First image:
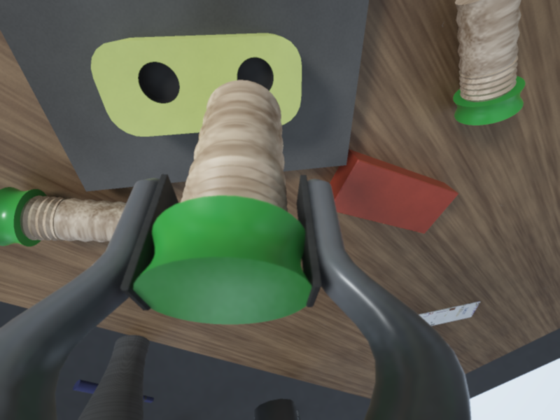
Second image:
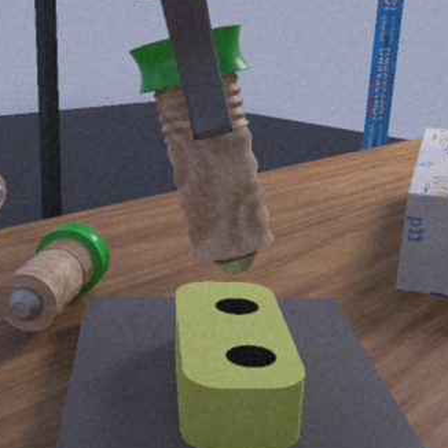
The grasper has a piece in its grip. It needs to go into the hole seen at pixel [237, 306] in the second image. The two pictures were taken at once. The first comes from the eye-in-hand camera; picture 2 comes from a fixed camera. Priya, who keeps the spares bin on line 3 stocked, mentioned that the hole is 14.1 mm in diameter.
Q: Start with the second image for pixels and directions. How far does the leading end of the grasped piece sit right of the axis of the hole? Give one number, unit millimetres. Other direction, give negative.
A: -0.2

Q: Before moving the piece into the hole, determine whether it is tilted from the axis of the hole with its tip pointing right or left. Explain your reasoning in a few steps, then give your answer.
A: Tip at (238, 270)
30 mm back along its center line: (213, 162)
If it were straight, that would be at (244, 161)
The difference has a component of 31.2 px left
At about 3.84 px/mm, that's 31.2 / 3.84 = 8.1 mm
Its rear end leans asin(8.1 / 30) = 16° that way, so its tip points right
Answer: right

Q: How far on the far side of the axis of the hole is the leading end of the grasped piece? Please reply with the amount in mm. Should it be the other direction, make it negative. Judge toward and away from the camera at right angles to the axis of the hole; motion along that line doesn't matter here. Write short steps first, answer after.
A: The second image: tip at (238, 270), hole at (237, 306)
The first image: tip at (245, 106), hole at (159, 83)
Let g be the gap along the axis, d the offset away from the second image's camera, and s the offset to the right in the second image
s ≈ -0.2 mm
In the second image it looks 9.7 mm out along the axis: 0.92 g + 0.39 d = 9.7
In the first image it looks 20.7 mm across the axis (right is positive): -0.69 d - 0.72 s = 20.7
Solving: g = 23.2 mm, d = -29.8 mm
Answer: -29.8

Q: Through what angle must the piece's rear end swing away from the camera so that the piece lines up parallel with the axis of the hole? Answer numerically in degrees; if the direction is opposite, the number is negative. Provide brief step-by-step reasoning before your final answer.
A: If it were straight, the piece would be seen about 70° from end-on
It's seen about 77° from end-on
Its rear end leans 77 - 70 = 7° farther from the camera, so its tip points closer to the camera
Answer: -7
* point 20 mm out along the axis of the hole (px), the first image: (146, 96)
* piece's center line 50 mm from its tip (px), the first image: (233, 239)
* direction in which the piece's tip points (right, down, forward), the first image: [-0.03, -0.77, 0.63]
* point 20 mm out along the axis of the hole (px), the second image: (240, 246)
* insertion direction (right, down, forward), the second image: [-0.05, 0.94, 0.33]
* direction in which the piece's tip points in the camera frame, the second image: [0.22, 0.95, 0.22]
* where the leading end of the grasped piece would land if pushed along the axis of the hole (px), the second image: (233, 346)
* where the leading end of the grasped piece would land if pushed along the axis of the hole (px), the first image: (241, 90)

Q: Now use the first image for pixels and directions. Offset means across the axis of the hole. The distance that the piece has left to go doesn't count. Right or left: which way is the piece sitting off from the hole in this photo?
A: right
